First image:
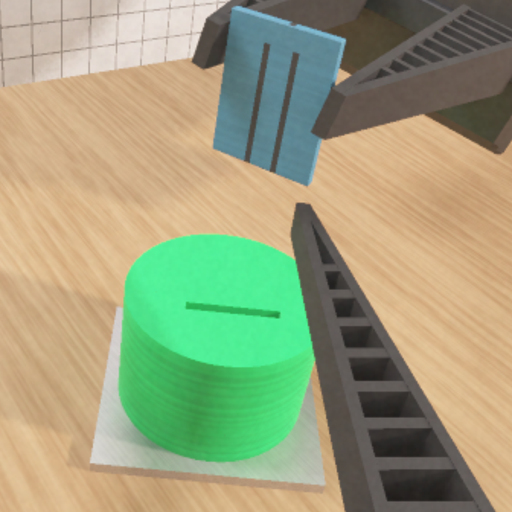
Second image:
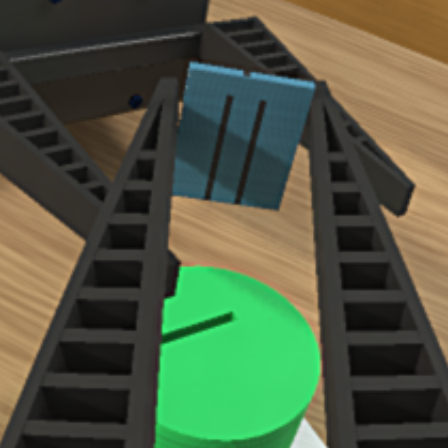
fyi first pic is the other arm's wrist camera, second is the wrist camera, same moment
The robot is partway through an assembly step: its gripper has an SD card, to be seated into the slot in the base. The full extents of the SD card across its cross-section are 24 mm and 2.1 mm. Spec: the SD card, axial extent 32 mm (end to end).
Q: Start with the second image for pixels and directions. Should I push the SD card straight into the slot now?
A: Not yet. Roll the SD card 31.1° counterclockwise, as seen from its tail end. Then push it straight in.
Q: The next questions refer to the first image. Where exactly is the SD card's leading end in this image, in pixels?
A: (260, 165)
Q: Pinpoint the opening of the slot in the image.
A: (233, 310)
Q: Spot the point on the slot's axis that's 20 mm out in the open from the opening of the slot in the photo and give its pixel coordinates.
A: (245, 247)
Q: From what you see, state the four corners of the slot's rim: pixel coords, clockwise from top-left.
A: (185, 301), (280, 311), (281, 318), (185, 308)
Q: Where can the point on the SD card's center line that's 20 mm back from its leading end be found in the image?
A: (276, 80)
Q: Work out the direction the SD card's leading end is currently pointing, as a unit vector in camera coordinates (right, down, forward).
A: [-0.10, 0.79, 0.60]
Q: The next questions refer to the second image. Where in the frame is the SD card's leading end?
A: (222, 200)
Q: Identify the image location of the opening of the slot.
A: (192, 329)
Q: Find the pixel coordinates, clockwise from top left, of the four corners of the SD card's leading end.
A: (166, 188), (278, 205), (278, 211), (166, 195)
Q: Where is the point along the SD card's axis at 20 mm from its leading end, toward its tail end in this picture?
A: (240, 125)
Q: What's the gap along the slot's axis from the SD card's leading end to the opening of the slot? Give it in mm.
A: 42.7 mm
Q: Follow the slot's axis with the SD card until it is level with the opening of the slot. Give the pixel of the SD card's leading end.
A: (192, 328)
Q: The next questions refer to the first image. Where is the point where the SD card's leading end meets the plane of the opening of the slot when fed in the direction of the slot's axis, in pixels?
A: (233, 310)
